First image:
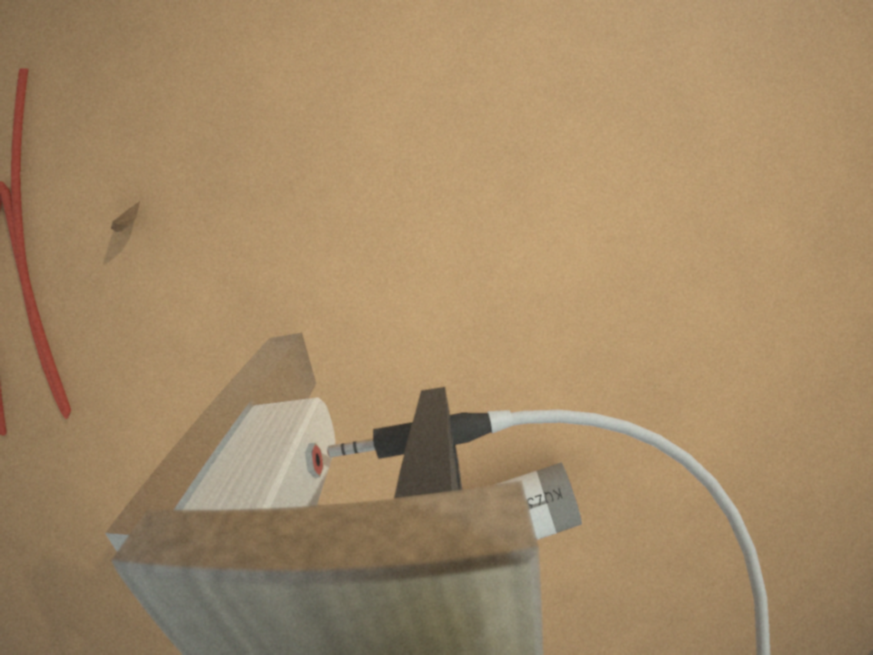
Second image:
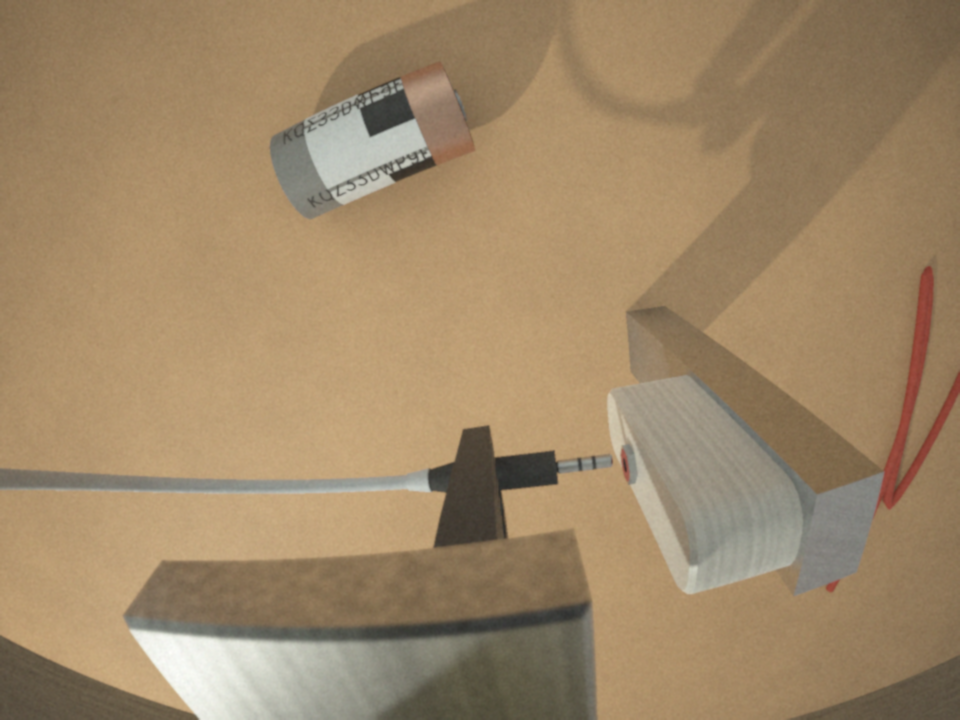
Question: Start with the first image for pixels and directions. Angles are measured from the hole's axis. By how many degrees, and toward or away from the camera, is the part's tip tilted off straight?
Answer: 4 degrees, toward the camera.
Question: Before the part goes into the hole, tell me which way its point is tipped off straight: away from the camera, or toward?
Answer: Toward
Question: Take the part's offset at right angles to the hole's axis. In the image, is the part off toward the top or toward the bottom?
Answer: Top
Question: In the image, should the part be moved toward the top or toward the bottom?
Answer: Bottom
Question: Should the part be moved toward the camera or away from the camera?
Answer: toward the camera
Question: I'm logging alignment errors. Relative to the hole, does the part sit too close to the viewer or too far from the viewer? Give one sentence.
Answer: It sits too far from the viewer.
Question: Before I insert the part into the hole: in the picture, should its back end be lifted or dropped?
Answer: Dropped
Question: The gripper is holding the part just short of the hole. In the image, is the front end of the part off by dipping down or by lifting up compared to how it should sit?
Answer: down
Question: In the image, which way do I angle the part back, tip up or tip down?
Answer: Tip up
